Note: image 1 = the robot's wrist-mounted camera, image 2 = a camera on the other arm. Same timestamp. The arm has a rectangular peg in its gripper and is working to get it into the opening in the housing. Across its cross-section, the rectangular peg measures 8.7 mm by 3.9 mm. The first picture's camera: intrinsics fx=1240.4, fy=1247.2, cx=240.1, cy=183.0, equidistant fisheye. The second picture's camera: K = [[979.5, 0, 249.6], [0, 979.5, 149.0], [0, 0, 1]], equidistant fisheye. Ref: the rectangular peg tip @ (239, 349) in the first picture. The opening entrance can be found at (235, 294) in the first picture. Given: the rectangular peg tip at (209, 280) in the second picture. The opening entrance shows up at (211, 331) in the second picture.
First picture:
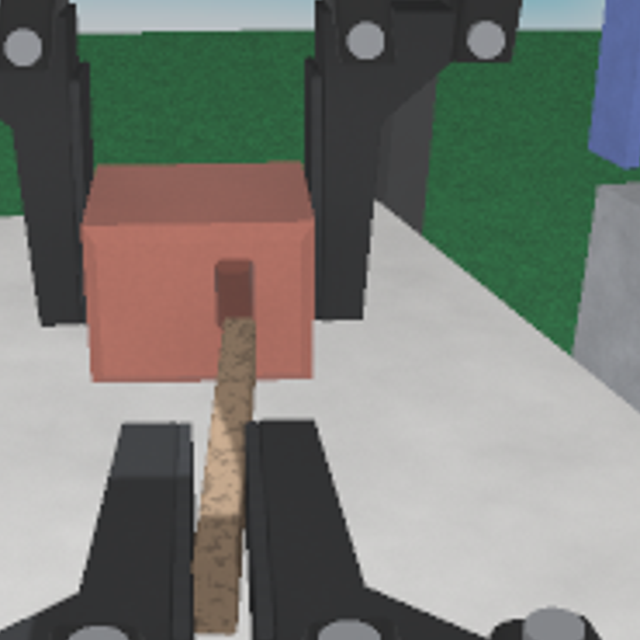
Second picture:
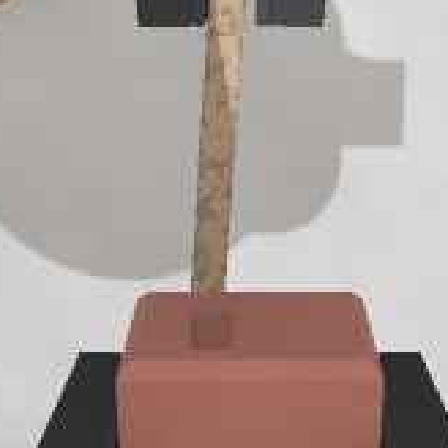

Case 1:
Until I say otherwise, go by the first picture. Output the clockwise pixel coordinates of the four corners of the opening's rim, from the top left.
(214, 258), (254, 258), (255, 329), (216, 330)
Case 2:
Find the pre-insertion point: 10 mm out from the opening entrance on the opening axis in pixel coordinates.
(237, 330)
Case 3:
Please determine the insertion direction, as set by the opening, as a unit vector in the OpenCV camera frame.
[-0.03, -0.33, 0.94]
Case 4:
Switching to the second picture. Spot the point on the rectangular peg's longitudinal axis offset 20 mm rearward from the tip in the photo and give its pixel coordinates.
(219, 115)
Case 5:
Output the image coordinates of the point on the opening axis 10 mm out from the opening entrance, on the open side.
(210, 250)
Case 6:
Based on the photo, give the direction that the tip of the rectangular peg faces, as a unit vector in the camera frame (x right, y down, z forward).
[-0.07, 0.96, 0.25]
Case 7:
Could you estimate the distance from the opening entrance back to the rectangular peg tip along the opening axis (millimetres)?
4.0 mm
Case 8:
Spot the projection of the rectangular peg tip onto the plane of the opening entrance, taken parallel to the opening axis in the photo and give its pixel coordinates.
(209, 310)
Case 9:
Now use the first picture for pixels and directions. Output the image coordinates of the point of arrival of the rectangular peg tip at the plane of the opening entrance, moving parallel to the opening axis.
(239, 335)
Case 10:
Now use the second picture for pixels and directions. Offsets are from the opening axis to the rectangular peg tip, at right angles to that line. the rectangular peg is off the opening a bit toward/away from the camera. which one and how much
away, 5.7 mm
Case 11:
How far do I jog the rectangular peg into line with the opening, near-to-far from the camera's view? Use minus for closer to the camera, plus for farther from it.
-5.7 mm
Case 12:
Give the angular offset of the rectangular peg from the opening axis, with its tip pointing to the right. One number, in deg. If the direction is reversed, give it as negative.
-4
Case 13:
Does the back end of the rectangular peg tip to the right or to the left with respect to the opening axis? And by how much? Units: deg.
right, 4°
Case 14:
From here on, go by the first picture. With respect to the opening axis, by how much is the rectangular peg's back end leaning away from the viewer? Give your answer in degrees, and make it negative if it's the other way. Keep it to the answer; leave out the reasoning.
0
